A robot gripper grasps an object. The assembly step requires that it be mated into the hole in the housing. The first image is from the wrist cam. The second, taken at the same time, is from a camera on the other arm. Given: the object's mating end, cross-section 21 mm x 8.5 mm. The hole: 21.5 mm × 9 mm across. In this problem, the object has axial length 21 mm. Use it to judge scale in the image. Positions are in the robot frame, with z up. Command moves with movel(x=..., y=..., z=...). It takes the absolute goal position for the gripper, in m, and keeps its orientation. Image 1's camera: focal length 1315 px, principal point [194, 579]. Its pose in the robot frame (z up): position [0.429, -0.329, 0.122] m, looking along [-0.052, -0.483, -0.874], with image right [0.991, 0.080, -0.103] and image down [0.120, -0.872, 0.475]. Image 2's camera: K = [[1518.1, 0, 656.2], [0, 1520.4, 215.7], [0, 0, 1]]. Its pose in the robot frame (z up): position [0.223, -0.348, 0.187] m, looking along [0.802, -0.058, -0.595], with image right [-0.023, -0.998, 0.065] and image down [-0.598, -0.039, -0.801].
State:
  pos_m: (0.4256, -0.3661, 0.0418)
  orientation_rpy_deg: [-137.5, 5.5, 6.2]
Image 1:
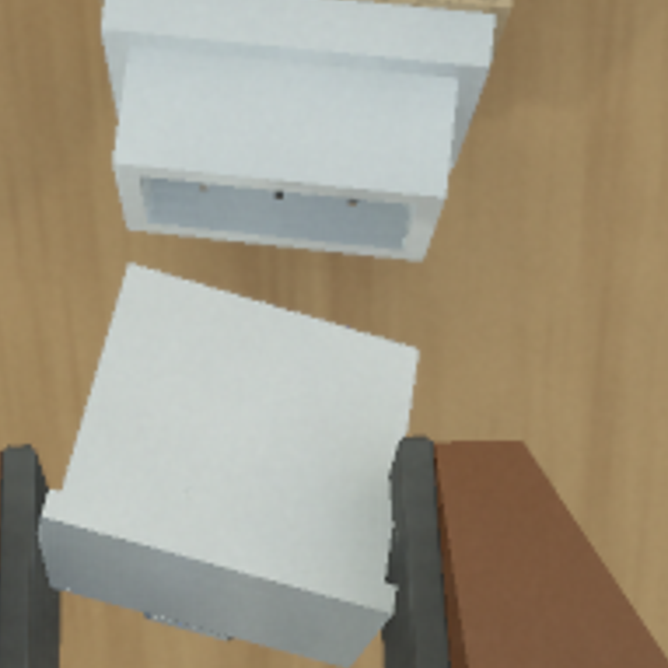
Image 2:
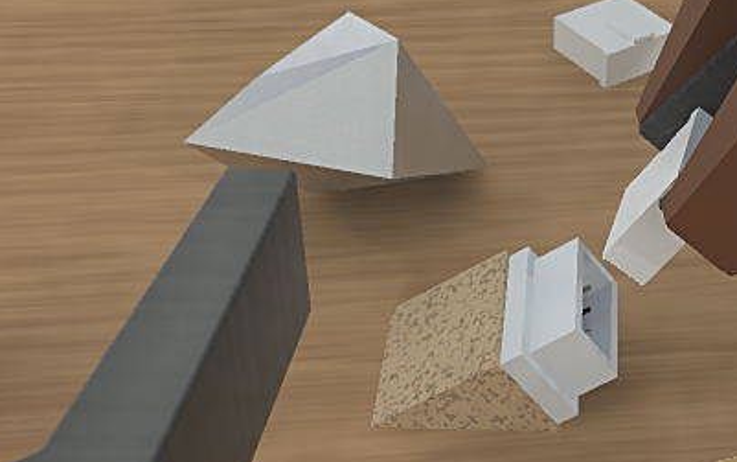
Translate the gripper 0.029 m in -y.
movel(x=0.4256, y=-0.3951, z=0.0418)
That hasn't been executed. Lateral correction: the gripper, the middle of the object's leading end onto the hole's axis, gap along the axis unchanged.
movel(x=0.4253, y=-0.3714, z=0.0346)
